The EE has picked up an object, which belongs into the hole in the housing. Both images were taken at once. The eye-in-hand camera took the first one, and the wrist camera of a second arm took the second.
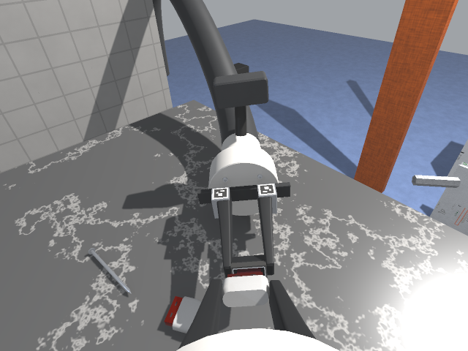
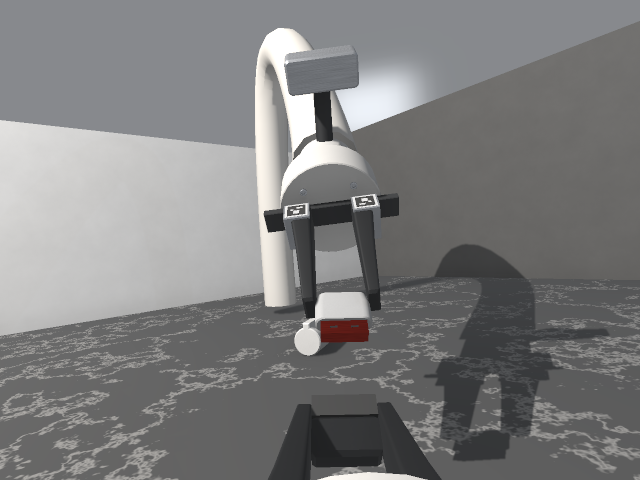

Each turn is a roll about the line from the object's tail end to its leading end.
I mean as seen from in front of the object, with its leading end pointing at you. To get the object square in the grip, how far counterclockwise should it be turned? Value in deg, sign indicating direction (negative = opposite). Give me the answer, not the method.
6
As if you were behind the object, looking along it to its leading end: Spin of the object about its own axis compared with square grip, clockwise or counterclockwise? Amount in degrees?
6° counterclockwise
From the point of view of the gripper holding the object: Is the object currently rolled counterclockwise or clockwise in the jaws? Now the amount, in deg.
6° counterclockwise
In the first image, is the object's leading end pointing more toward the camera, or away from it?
Away
